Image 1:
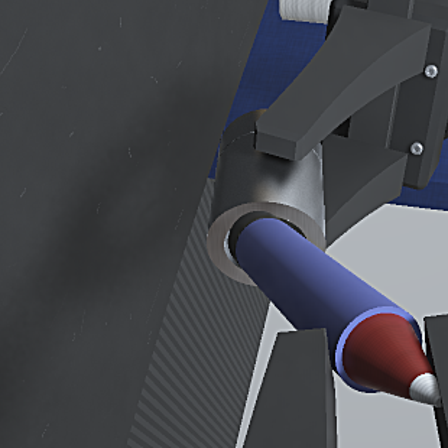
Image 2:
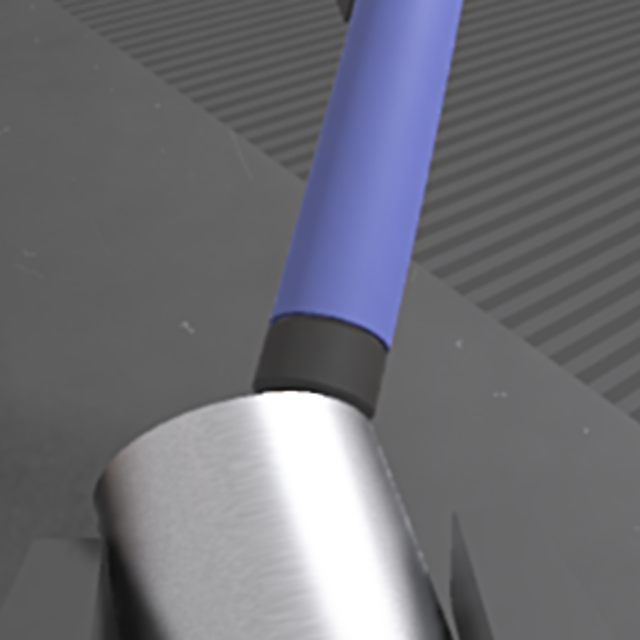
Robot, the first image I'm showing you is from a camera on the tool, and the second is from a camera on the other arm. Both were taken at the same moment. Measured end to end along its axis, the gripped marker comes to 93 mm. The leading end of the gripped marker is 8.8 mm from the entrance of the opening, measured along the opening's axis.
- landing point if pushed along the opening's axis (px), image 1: x=257, y=215
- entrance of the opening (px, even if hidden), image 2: x=236, y=481
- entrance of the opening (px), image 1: x=266, y=246
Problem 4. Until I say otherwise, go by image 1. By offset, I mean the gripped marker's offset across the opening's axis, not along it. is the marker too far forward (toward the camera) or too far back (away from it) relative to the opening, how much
too far forward, 11.1 mm
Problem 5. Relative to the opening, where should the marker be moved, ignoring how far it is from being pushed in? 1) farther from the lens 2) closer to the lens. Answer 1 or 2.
1
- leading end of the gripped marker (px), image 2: x=311, y=409
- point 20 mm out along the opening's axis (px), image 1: x=263, y=302
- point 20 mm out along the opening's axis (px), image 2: x=197, y=342
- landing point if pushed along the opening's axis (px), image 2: x=332, y=470
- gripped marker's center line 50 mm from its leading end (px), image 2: x=393, y=68
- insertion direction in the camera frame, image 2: [0.26, 0.67, -0.70]
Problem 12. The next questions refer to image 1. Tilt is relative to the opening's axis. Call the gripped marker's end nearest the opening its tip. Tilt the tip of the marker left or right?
Right
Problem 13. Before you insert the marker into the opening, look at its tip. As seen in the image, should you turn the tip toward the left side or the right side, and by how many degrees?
The right side, 16.4 degrees
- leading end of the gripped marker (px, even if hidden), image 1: x=256, y=239
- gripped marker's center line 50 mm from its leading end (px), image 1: x=327, y=304
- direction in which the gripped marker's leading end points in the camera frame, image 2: [-0.25, 0.85, -0.47]
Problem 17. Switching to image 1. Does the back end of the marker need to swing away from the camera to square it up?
Yes
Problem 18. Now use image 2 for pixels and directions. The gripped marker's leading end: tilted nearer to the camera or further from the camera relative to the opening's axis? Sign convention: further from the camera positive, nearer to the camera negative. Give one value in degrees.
13.7
